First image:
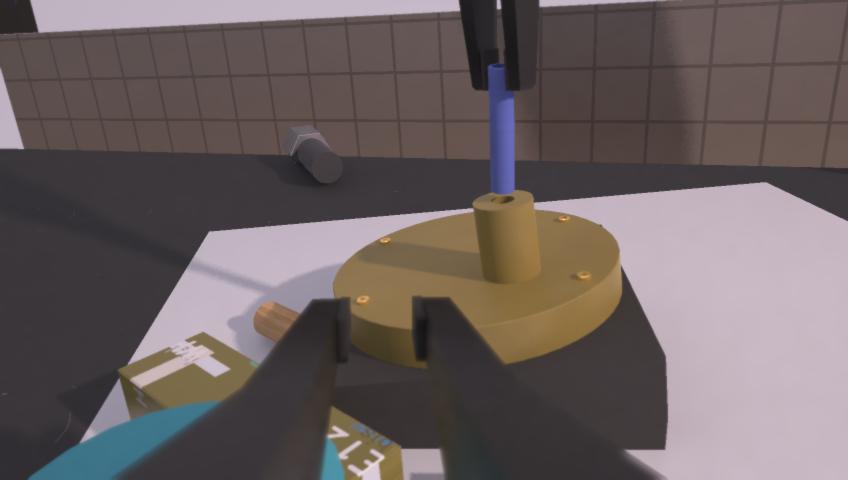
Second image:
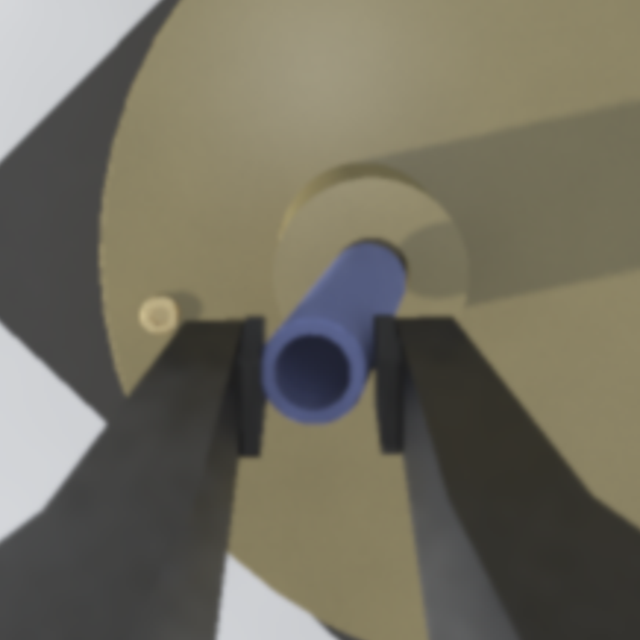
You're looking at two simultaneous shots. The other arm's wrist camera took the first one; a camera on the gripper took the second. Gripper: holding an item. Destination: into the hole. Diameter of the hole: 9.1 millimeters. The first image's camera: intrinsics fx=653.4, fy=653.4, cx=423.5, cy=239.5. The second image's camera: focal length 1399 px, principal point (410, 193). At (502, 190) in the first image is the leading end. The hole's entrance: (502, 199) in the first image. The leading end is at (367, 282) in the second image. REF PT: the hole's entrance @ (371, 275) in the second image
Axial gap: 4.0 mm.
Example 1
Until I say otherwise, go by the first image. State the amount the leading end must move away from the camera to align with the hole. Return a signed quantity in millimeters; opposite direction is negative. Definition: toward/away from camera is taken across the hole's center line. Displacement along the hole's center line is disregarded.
0.3
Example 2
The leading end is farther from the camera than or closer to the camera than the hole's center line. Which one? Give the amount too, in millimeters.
closer, 0.3 mm
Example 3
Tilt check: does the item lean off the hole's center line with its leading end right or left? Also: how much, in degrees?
left, 6 degrees
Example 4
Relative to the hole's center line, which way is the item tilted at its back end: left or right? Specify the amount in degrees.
right, 6 degrees
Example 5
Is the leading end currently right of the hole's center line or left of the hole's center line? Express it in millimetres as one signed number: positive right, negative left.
0.6
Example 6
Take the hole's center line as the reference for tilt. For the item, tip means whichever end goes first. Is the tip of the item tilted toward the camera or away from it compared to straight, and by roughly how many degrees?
Away from the camera, 5°
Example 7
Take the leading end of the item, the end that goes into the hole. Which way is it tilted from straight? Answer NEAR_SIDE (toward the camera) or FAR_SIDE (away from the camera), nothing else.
FAR_SIDE
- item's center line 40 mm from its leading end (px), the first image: (501, 84)
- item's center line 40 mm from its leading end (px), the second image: (322, 356)
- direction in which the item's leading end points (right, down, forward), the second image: [0.07, -0.10, 0.99]
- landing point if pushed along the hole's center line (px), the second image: (365, 277)
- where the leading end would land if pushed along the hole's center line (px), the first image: (504, 199)
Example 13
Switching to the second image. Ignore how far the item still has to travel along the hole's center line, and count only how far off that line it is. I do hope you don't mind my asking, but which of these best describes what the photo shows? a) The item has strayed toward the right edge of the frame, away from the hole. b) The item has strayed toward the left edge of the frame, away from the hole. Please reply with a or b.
b
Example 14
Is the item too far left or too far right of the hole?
left
